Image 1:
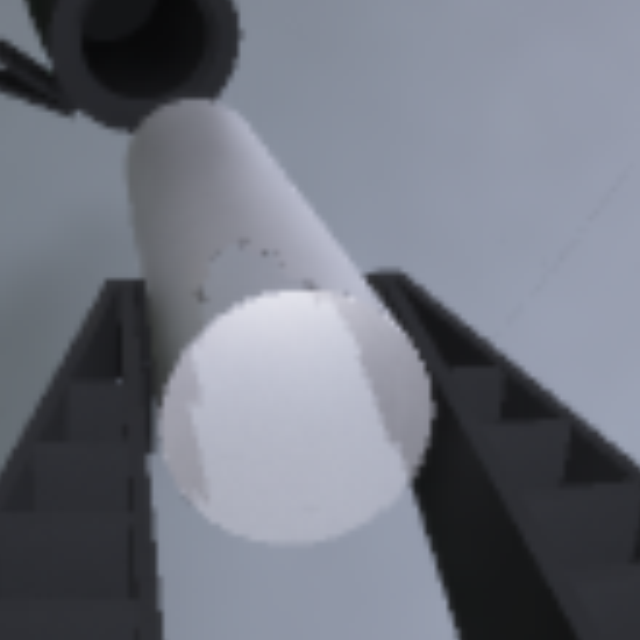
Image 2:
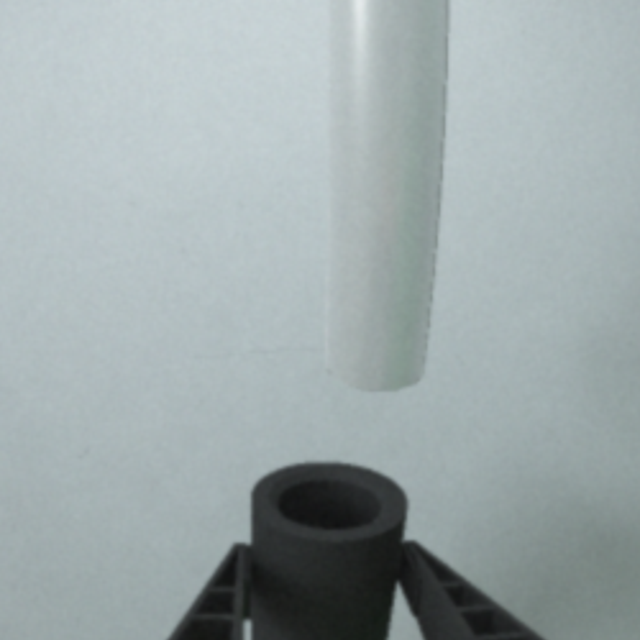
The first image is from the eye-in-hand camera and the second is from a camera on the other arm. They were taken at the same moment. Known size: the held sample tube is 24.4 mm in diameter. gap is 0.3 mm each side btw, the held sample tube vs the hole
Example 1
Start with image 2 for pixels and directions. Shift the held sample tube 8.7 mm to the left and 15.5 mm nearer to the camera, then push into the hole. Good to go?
Not yet. Swing the held sample tube's rear end 10.0 deg further from the camera, pivoting on its tip. Then make that move, and slide it straight in.

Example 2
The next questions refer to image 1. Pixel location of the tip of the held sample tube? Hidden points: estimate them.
(193, 165)

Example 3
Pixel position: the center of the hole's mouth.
(145, 40)

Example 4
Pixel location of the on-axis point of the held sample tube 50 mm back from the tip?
(218, 226)

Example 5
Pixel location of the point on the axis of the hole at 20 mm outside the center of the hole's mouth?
(163, 63)

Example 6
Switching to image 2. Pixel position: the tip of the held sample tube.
(374, 369)

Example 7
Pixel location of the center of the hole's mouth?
(329, 496)

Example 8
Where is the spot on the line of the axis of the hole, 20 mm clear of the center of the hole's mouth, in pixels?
(334, 419)

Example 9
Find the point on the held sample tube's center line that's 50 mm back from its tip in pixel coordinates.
(386, 161)

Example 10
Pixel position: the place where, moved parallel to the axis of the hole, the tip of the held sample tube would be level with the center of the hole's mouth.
(366, 469)

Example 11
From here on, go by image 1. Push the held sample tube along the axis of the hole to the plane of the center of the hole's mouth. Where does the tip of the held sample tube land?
(166, 125)

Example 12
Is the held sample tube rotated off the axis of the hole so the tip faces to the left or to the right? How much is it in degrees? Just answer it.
Right, 7.0 deg

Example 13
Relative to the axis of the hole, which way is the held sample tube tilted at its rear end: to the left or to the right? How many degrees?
Left, 7.0 deg
